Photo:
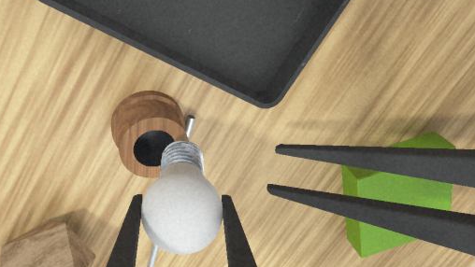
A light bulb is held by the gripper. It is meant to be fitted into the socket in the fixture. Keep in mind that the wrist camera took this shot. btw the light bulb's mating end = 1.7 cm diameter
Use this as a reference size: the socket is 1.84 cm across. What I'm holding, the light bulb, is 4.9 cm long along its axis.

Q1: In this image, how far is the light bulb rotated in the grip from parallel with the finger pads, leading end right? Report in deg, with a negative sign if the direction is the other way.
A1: 0

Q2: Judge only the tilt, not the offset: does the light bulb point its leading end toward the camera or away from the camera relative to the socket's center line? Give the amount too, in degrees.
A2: away, 3°

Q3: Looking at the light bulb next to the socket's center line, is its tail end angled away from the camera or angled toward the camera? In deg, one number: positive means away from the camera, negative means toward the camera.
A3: -3

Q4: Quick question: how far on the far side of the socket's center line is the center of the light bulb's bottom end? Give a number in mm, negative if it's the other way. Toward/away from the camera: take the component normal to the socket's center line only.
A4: 0

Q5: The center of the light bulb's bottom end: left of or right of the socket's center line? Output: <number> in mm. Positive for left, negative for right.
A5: -10

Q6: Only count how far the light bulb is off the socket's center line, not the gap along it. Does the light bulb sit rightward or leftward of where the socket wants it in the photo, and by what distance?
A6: Rightward, 10 mm

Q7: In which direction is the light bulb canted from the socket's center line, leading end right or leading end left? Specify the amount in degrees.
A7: right, 11°
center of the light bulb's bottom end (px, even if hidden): (182, 157)
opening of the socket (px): (154, 148)
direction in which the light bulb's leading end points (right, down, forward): [0.00, -0.48, 0.88]
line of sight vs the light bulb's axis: 32°
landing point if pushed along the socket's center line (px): (176, 141)
